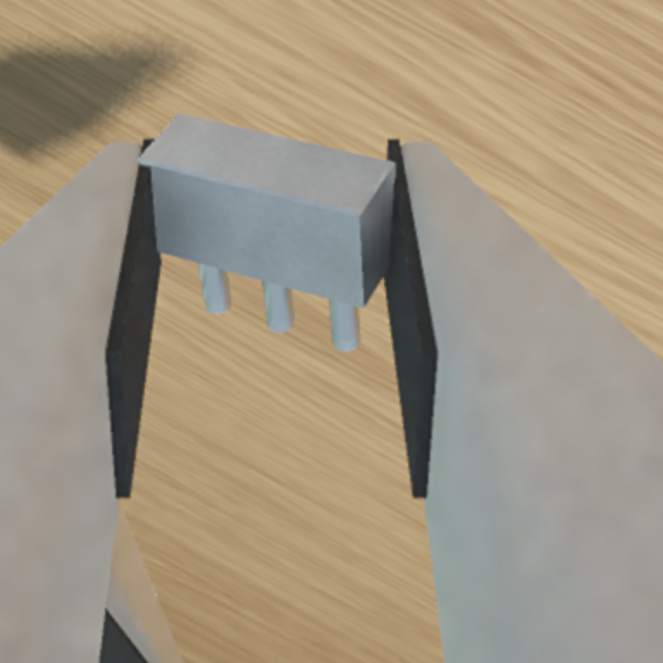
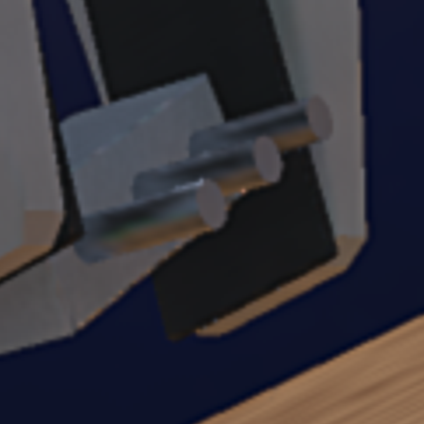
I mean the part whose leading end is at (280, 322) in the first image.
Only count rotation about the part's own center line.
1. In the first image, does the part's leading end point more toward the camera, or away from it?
away

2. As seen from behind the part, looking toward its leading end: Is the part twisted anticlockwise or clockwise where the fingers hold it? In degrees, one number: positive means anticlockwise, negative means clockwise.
-26

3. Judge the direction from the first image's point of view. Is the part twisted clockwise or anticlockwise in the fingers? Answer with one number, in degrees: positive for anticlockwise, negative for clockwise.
-26

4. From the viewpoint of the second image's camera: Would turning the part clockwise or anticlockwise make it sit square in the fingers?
clockwise
